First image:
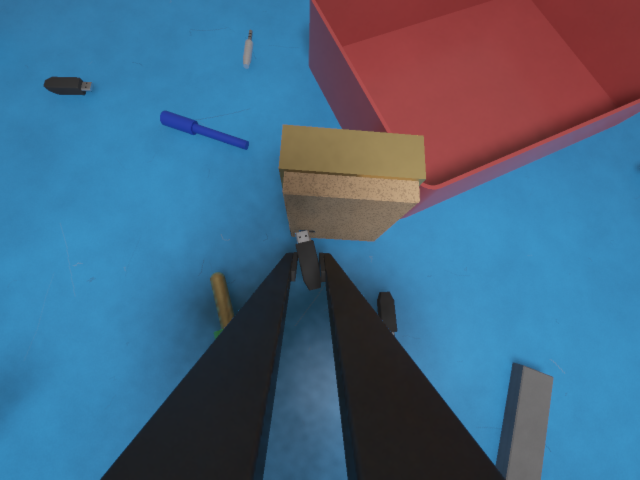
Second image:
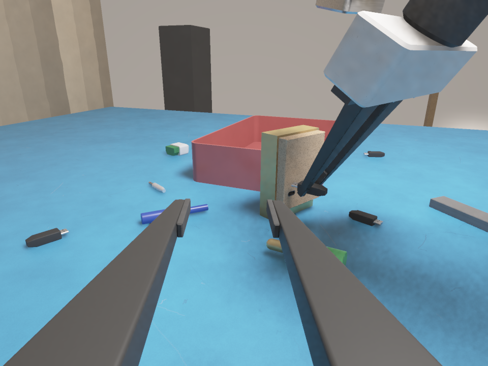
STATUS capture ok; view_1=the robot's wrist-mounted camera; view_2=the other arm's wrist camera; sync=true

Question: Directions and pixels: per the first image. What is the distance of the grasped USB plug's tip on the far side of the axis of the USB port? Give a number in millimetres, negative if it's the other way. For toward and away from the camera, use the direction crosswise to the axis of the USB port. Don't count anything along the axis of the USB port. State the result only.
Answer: -11.7

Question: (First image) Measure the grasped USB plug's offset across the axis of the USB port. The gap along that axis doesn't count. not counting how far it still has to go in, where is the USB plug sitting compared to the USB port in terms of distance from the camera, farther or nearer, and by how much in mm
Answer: nearer, 11.7 mm

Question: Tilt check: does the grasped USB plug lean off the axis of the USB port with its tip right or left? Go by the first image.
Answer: Left

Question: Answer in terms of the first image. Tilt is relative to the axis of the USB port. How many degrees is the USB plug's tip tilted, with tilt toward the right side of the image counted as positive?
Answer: -16°

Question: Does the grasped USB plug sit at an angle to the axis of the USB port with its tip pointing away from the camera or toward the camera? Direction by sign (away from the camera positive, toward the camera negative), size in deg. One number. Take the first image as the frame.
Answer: -1

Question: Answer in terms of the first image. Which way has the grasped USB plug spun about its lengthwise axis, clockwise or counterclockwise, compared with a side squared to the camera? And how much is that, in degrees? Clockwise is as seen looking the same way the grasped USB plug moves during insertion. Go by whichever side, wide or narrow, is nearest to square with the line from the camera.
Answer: Unclear from this view: somewhere between 23° clockwise and 11° counterclockwise. A closer look or another angle would help.

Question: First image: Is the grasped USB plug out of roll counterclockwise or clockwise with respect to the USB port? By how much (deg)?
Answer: Unclear from this view: somewhere between 13° clockwise and 18° counterclockwise. A closer look or another angle would help.

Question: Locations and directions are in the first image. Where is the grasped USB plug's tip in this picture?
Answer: (301, 231)

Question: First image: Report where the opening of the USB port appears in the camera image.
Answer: (307, 231)

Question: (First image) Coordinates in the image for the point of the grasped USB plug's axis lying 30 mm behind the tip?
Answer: (313, 282)

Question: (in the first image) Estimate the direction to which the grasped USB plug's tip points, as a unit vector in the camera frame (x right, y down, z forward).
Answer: [-0.23, -0.95, 0.19]

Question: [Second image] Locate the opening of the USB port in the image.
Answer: (291, 193)

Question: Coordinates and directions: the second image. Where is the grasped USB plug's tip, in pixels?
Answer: (292, 184)

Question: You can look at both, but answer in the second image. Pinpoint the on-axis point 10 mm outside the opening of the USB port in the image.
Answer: (299, 196)

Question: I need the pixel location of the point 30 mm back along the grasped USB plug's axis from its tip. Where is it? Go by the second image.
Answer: (322, 191)

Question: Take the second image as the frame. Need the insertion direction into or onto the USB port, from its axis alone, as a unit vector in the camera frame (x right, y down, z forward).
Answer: [-0.65, -0.26, 0.71]

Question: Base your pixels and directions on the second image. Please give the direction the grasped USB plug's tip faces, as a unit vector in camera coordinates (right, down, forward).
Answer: [-0.84, -0.22, 0.50]

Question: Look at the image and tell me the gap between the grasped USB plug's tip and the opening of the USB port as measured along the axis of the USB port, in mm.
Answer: 3.7 mm

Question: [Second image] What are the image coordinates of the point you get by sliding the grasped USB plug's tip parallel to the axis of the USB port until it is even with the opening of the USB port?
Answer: (290, 183)

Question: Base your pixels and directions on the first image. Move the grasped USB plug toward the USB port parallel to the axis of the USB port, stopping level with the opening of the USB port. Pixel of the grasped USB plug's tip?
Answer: (302, 225)

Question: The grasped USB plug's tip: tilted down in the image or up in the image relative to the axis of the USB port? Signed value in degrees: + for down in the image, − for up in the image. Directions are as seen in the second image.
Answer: 6

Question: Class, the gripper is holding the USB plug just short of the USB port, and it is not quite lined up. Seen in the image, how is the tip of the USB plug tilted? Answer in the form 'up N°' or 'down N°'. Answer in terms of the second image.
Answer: down 6°

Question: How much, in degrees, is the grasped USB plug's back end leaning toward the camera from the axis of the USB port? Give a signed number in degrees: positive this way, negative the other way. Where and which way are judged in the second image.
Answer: -15
